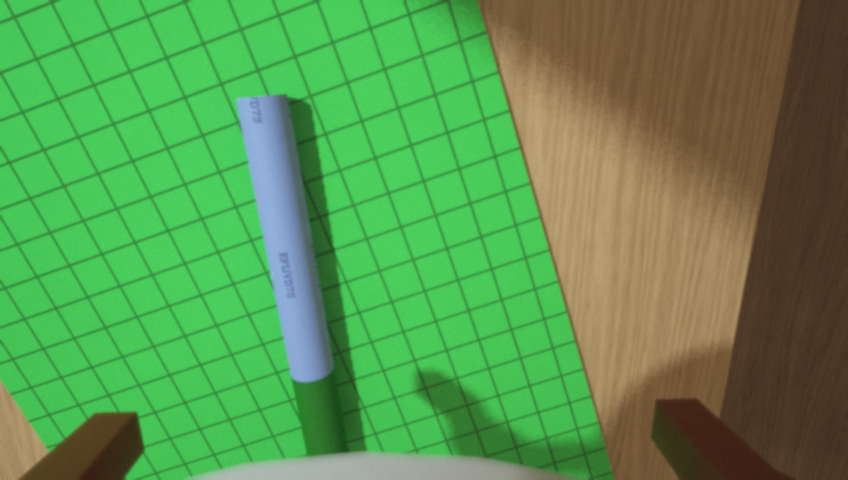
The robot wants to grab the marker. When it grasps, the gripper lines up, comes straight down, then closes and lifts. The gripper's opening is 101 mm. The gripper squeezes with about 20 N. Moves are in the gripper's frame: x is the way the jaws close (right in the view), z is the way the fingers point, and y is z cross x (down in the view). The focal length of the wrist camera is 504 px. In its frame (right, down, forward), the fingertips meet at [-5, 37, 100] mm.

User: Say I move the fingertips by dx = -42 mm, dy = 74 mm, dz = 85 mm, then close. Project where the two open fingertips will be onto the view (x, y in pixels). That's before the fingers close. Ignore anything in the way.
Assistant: [176, 453] and [431, 447]

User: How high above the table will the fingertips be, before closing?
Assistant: 8 mm

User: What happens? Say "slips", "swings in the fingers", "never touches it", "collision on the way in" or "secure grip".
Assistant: secure grip

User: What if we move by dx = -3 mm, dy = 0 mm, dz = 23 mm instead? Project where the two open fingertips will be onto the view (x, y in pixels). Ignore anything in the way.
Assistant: [175, 370] and [596, 361]

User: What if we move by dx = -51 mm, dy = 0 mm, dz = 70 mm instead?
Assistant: [94, 296] and [403, 290]

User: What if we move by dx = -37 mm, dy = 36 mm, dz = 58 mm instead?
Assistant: [136, 412] and [447, 405]

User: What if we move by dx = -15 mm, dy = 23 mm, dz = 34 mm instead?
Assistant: [162, 424] and [532, 415]
